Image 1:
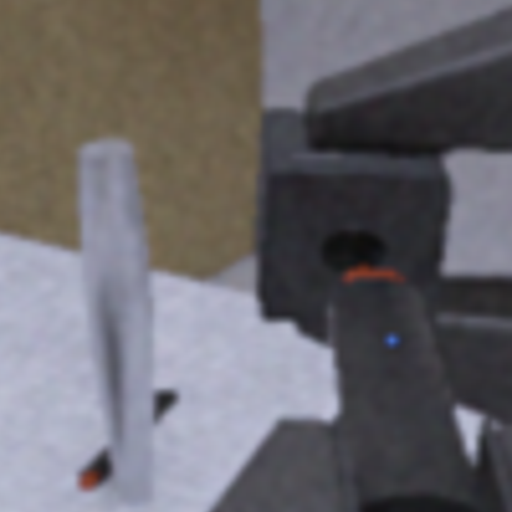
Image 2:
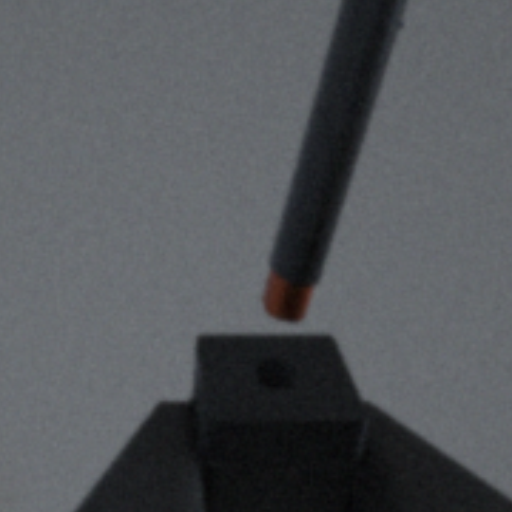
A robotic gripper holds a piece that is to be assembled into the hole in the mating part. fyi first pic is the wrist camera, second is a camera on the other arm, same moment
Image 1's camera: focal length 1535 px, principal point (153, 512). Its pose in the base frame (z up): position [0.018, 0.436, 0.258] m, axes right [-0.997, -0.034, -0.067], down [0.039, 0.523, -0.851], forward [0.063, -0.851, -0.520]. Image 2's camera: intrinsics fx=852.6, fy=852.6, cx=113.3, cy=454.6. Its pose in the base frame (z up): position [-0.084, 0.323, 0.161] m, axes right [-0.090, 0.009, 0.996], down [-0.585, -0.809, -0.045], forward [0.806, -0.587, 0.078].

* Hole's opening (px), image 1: (353, 252)
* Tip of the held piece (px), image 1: (372, 290)
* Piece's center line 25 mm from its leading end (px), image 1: (385, 355)
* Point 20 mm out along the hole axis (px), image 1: (368, 326)
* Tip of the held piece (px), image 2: (282, 309)
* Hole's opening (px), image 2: (276, 373)
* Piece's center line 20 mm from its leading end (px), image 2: (334, 133)
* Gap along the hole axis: 10 mm
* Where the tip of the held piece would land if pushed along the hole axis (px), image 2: (273, 379)
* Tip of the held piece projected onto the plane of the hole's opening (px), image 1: (365, 257)
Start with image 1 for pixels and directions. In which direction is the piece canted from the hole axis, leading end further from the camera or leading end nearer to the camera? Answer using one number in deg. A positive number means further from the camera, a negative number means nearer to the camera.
10
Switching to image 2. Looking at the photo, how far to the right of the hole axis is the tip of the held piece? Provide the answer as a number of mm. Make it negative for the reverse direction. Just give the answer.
0
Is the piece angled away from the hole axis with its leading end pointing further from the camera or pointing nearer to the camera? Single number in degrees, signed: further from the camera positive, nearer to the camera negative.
-5
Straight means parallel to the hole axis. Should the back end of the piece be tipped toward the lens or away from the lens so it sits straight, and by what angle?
Toward the lens, 5°
